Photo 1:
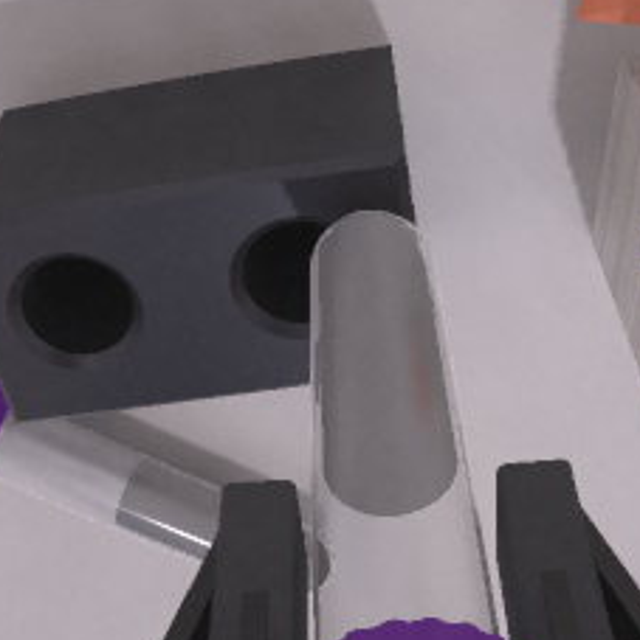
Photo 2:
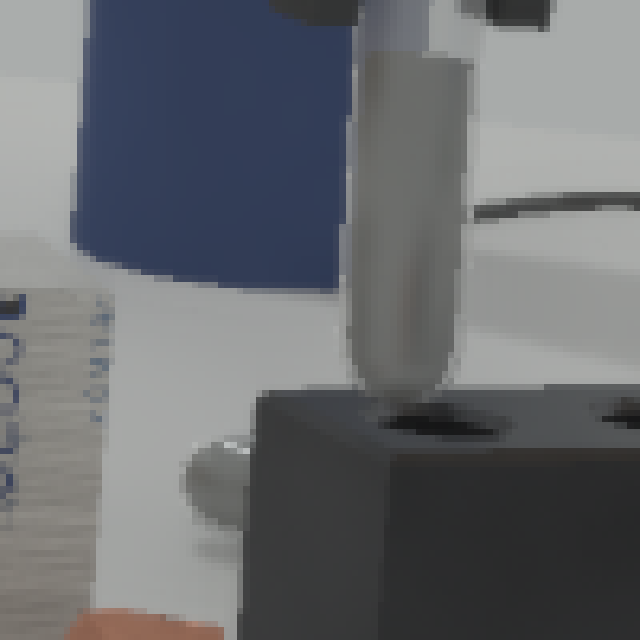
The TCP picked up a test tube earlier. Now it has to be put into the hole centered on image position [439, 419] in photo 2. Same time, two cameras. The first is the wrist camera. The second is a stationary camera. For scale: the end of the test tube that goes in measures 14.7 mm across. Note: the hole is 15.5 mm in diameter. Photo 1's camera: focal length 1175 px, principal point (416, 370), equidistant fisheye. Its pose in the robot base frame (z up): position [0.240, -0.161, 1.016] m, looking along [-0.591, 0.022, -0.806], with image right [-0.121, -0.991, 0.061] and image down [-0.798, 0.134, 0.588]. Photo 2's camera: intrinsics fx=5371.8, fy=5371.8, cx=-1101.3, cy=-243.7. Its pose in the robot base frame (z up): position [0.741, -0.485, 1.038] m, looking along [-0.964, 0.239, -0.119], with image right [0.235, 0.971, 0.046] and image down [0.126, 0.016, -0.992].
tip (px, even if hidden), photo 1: (370, 242)
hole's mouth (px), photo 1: (301, 280)
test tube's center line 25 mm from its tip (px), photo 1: (380, 361)
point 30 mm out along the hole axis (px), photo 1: (296, 426)
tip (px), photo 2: (396, 403)
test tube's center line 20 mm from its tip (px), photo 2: (406, 240)
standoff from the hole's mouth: 3.7 mm
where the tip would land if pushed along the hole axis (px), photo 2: (393, 433)
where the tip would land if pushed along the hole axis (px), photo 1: (369, 227)

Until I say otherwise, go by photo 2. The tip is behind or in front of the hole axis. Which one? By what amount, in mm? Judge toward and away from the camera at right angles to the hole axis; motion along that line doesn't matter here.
10.3 mm in front

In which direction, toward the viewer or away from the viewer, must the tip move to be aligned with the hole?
away

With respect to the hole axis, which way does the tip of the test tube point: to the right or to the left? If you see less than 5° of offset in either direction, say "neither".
neither

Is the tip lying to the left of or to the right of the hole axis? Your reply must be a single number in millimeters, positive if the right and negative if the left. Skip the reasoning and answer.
-5.1

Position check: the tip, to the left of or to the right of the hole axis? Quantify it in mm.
5.1 mm left
